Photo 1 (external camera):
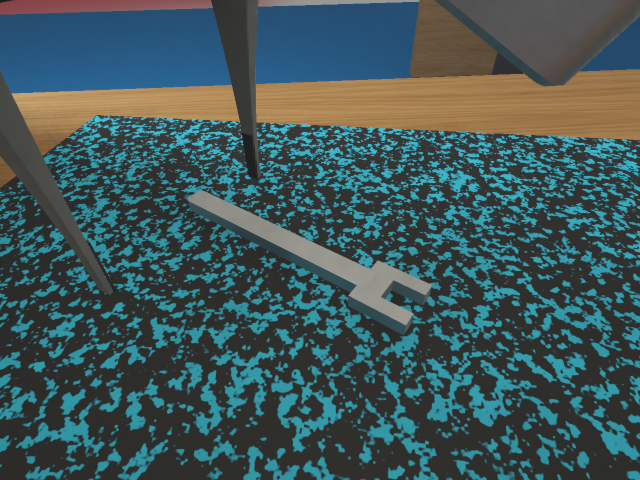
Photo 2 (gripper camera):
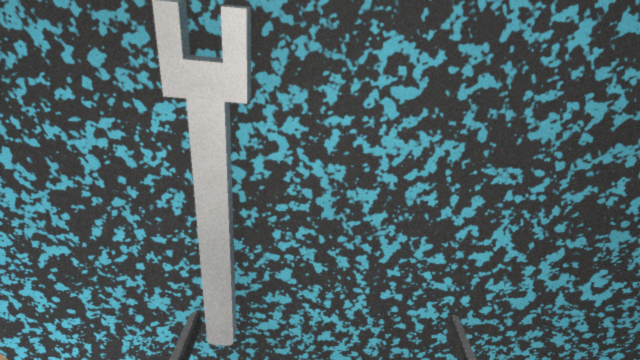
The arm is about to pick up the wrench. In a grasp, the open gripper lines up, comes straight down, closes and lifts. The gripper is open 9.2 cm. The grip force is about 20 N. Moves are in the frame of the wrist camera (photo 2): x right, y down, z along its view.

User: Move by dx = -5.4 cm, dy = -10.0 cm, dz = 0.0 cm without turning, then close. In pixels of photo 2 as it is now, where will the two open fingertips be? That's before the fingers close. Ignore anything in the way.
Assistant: [56, 52] and [300, 53]

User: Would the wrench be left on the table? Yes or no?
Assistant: No
